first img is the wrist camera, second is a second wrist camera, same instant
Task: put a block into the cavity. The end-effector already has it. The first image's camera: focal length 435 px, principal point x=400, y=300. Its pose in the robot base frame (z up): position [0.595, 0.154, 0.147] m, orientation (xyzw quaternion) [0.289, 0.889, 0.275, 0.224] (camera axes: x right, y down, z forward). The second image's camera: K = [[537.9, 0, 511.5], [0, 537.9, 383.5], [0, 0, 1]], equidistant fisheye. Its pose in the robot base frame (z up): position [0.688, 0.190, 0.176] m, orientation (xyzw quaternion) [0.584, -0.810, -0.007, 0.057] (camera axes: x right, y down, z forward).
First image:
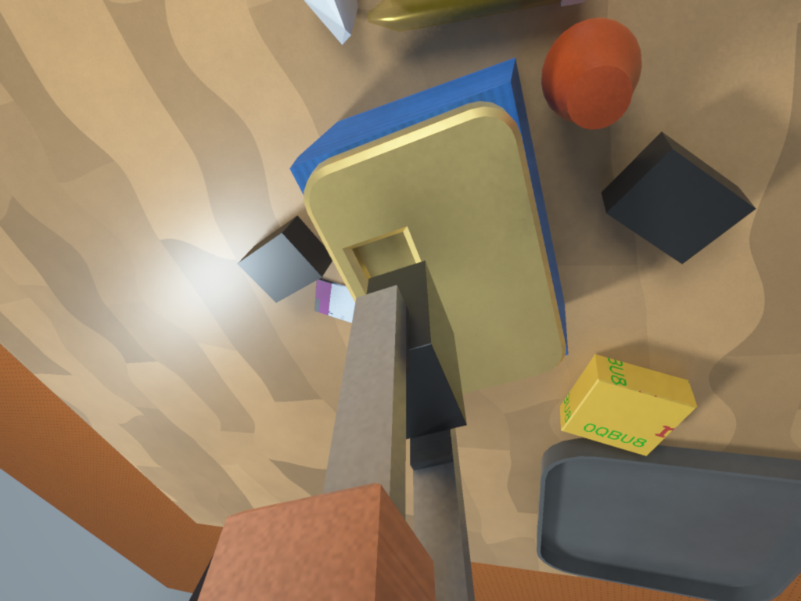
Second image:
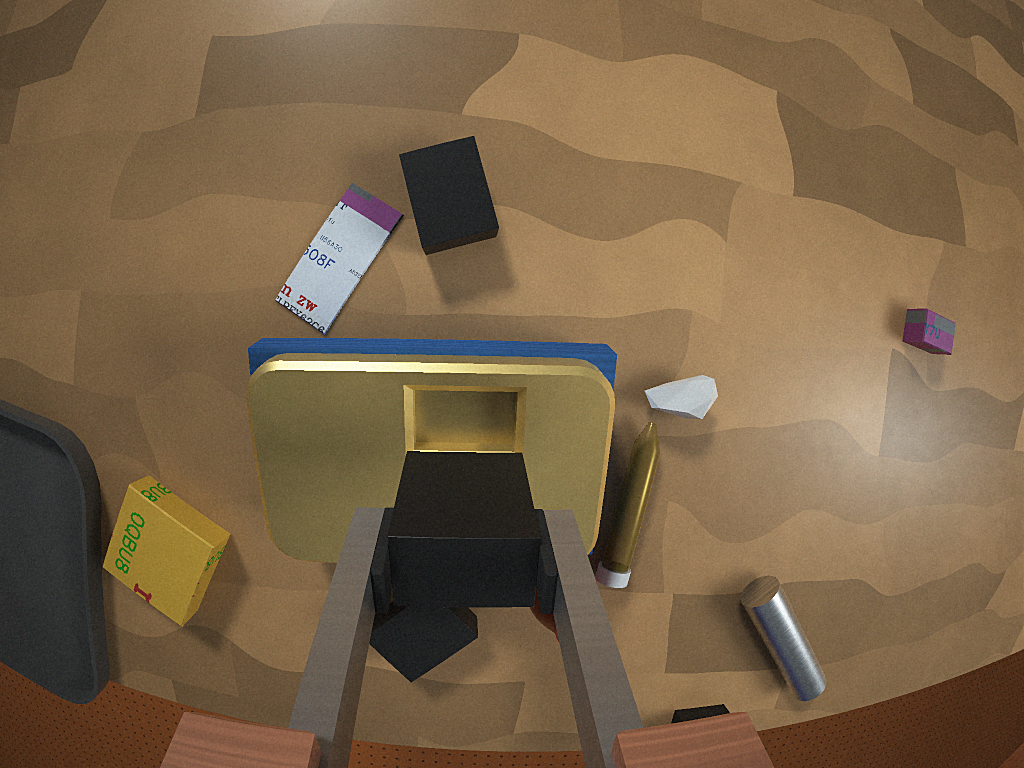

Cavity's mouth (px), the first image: x=392, y=278
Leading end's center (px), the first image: x=413, y=306
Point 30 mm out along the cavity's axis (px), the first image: x=389, y=341
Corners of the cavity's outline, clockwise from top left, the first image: x=351, y=252, x=403, y=234, x=431, y=303, x=383, y=318
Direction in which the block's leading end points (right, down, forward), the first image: [0.01, -0.57, 0.82]
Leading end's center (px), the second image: x=464, y=483
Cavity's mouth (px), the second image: x=464, y=424
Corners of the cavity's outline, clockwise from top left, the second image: x=411, y=392, x=518, y=394, x=515, y=455, x=413, y=453
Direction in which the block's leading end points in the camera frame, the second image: [-0.08, -0.32, 0.94]
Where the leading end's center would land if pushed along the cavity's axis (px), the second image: x=464, y=448
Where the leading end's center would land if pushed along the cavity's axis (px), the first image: x=412, y=272
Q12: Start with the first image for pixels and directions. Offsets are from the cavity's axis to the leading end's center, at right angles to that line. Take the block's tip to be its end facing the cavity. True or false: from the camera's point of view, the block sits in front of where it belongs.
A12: True
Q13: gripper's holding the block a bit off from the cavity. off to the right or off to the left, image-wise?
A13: to the right
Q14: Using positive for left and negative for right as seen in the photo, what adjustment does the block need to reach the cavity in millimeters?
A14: +5.9 mm
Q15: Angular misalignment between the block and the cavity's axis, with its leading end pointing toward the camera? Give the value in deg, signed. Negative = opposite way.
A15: 0
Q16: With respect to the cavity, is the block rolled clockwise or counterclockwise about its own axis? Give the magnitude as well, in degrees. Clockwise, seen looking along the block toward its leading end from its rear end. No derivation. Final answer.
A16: 0°
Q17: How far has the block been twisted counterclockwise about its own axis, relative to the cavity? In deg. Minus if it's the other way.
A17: 0
